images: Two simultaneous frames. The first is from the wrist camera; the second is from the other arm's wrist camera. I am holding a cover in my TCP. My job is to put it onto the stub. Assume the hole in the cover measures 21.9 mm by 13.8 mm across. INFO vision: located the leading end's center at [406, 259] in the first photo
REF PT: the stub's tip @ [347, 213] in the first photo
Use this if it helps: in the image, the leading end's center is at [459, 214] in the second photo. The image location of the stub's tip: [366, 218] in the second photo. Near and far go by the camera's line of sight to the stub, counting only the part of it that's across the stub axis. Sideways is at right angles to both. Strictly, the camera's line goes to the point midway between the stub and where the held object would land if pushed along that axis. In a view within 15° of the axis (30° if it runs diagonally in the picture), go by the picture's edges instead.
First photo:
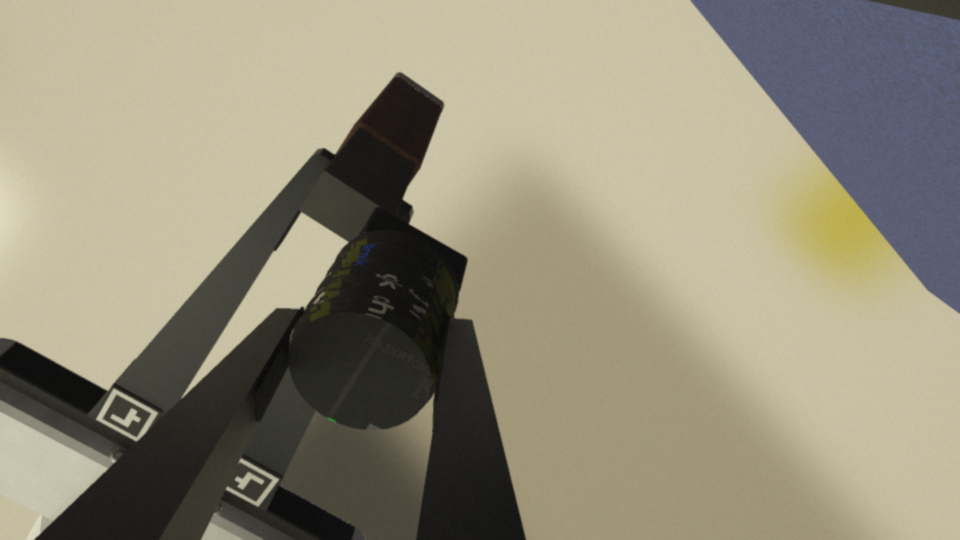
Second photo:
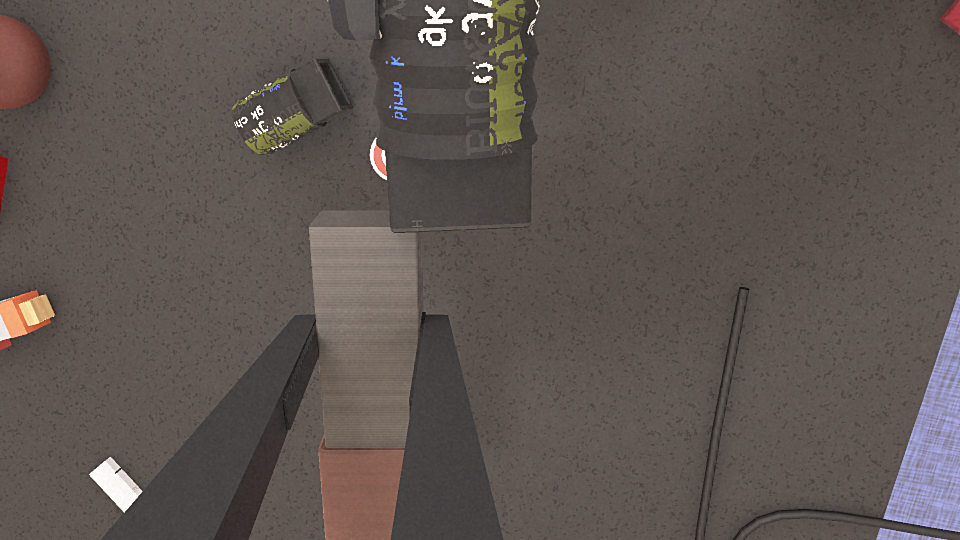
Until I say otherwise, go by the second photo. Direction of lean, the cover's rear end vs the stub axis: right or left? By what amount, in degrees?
Left, 1°
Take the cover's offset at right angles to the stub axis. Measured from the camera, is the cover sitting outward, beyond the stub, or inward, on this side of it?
Inward
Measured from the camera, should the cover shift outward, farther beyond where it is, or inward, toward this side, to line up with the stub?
Outward
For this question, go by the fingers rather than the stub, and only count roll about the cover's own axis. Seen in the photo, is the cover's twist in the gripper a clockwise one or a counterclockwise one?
It's a clockwise twist.
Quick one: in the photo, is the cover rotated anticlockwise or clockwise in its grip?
It's rotated clockwise in its grip.
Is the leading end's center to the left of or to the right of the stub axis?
Right
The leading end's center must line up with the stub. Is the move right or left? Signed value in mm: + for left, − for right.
18
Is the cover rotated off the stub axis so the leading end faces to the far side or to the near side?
Far side
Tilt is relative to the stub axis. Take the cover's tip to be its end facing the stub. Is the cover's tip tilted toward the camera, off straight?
No.
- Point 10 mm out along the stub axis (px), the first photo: [339, 227]
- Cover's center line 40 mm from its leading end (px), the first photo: [370, 346]
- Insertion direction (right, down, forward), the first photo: [0.03, -0.39, 0.92]
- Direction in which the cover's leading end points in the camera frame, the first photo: [0.09, -0.45, 0.89]
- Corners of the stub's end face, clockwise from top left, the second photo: [320, 210], [421, 210], [416, 227], [308, 227]
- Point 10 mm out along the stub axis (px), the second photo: [364, 167]
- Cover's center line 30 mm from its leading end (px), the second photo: [454, 54]
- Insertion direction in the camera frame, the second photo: [0.00, 0.95, 0.32]
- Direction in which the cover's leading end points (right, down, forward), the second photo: [0.02, 0.91, 0.41]
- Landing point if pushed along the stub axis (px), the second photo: [459, 220]
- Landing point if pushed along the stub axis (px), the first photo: [407, 257]
